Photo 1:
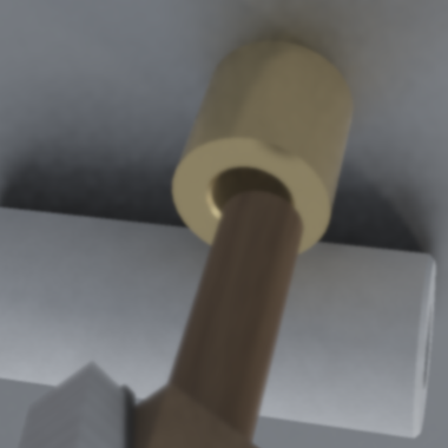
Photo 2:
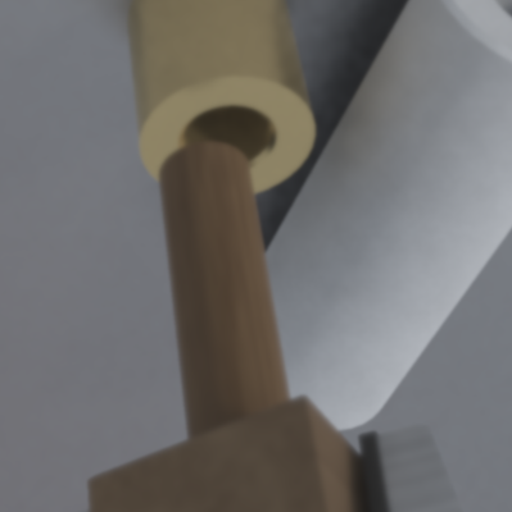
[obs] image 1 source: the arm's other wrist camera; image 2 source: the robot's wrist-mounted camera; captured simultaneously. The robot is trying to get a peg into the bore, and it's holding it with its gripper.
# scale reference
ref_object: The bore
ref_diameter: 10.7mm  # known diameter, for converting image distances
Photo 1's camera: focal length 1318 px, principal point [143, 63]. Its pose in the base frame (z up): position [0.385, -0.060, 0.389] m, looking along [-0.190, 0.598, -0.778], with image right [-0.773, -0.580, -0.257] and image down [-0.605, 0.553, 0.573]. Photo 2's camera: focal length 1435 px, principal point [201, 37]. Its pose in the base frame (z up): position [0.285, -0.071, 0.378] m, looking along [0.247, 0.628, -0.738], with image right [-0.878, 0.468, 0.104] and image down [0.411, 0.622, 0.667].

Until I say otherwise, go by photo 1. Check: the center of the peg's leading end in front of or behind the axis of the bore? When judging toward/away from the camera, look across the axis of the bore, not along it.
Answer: In front
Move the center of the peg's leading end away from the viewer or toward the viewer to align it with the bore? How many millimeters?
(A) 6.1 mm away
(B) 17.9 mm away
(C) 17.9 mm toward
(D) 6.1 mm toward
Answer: A
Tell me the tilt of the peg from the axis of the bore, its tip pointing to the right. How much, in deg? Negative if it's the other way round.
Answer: 0.0
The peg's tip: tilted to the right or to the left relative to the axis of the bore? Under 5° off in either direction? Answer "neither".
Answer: neither
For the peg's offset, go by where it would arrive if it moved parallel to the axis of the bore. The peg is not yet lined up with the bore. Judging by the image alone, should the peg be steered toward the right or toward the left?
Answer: Toward the left
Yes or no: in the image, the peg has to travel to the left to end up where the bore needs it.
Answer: Yes
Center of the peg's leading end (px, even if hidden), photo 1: [263, 217]
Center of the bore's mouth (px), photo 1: [250, 201]
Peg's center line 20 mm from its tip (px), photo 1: [230, 336]
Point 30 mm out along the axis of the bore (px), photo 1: [199, 373]
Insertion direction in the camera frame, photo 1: [0.26, -0.57, 0.78]
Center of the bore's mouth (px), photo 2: [227, 140]
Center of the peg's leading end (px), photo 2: [203, 166]
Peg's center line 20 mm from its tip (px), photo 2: [223, 310]
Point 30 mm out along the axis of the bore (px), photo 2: [261, 348]
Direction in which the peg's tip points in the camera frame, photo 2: [-0.10, -0.67, 0.74]
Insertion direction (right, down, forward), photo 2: [-0.10, -0.67, 0.74]
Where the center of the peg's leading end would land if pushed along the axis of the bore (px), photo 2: [195, 111]
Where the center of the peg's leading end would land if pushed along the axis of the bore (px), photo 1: [276, 172]
